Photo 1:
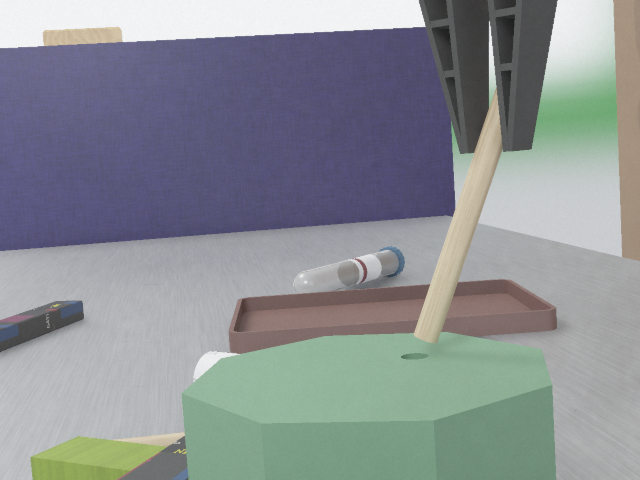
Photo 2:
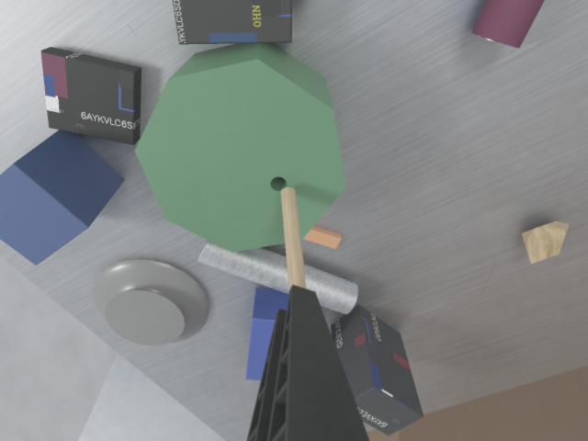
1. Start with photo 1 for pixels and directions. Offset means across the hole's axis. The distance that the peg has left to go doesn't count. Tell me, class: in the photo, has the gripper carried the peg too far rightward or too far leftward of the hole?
It has carried it too far rightward.
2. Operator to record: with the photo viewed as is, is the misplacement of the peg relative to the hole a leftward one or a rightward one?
Rightward
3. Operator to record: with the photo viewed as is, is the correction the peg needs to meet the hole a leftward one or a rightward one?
Leftward
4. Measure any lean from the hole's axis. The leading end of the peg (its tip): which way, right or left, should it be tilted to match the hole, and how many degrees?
Right, 21°
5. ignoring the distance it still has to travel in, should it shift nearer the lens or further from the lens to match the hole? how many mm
nearer the lens, 3.4 mm
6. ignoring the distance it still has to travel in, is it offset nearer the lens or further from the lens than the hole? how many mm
further from the lens, 3.4 mm
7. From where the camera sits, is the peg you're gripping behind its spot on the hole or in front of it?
Behind
